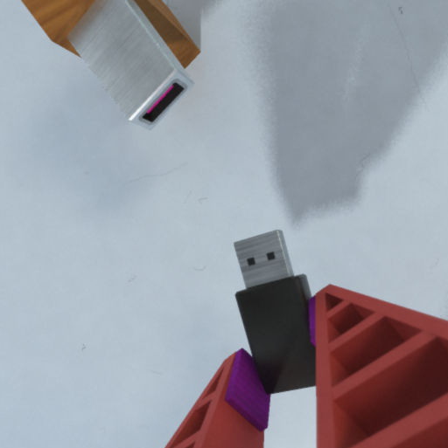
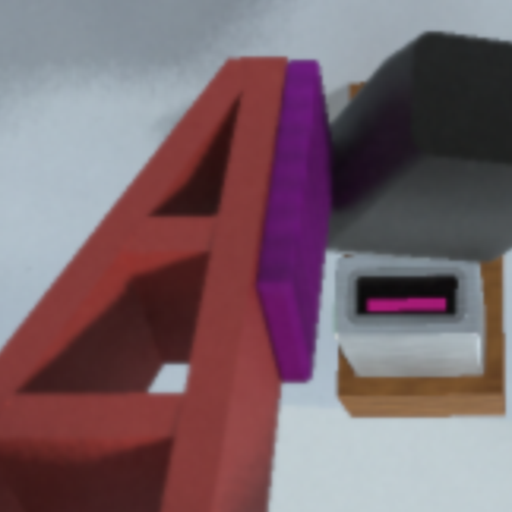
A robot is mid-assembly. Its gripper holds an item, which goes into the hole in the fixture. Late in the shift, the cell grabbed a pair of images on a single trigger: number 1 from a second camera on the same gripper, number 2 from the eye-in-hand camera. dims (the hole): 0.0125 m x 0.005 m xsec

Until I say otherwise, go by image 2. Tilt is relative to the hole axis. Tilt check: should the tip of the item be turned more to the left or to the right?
right
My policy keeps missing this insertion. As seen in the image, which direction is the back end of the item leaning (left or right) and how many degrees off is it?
Right, 22 degrees
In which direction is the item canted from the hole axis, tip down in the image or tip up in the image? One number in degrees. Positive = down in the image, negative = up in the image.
-1
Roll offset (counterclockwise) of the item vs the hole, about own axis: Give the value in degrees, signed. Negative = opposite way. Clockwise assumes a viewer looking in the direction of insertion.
0
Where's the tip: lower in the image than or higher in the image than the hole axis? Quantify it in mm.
Lower, 4.2 mm
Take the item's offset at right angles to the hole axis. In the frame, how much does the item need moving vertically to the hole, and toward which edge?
4.2 mm, toward the top edge
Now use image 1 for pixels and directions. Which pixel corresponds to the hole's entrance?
[163, 102]
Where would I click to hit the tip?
[257, 236]
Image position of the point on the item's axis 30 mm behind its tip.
[288, 349]
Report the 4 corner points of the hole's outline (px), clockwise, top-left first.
[175, 81], [184, 88], [152, 122], [141, 117]
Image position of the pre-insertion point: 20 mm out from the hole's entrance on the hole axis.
[210, 166]
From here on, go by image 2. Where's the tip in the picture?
[368, 233]
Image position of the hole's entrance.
[406, 295]
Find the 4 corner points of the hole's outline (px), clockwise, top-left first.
[356, 276], [457, 275], [457, 315], [354, 316]
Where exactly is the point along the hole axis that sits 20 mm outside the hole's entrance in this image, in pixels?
[392, 252]
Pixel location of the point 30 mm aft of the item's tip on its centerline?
[476, 141]
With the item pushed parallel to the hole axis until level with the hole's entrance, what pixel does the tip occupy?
[403, 330]
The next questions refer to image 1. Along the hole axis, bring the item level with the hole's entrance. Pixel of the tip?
[154, 96]
